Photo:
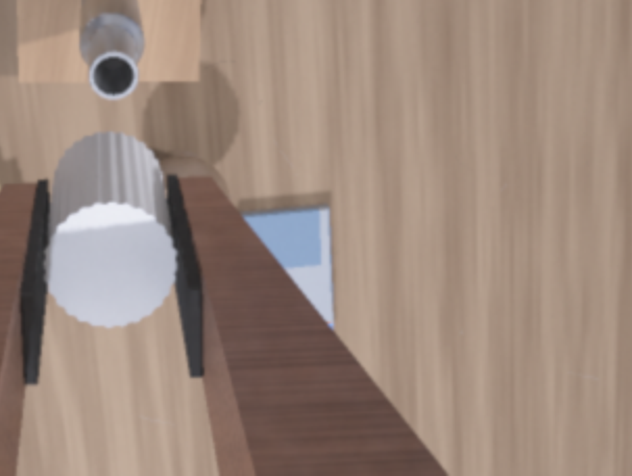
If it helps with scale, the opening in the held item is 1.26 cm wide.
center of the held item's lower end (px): (107, 183)
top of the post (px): (113, 75)
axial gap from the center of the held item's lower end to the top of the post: 52.6 mm
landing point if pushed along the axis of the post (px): (104, 79)
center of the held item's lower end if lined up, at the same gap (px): (119, 178)

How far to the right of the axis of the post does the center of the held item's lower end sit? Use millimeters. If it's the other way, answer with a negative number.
-2.0

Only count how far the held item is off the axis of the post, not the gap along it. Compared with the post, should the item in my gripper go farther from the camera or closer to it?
It should go closer to the camera.

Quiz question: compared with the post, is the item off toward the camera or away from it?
Away from it

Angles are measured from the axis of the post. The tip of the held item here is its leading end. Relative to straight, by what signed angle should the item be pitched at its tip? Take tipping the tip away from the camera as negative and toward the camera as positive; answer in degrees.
+3°

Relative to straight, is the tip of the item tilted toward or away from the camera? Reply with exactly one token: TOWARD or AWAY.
AWAY
